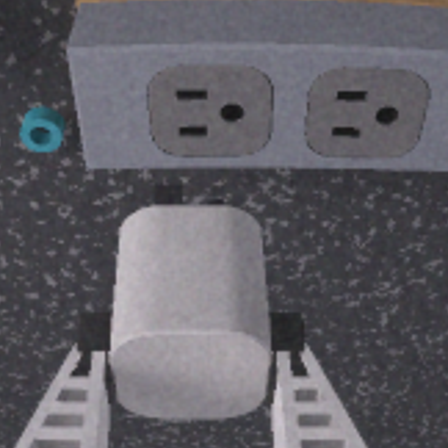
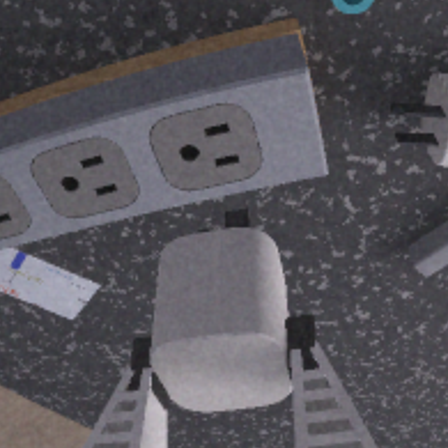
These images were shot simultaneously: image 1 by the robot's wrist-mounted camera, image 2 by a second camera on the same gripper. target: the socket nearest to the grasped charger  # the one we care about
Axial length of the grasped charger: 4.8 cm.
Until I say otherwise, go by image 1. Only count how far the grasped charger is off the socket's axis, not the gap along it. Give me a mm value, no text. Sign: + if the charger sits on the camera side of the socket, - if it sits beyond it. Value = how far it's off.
1.9
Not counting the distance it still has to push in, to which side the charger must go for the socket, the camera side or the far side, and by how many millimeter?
To the far side, 1.9 mm.
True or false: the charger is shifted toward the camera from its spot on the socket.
True
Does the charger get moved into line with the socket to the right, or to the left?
right
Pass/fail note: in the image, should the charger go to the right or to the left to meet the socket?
To the right
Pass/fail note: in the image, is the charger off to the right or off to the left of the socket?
Off to the left
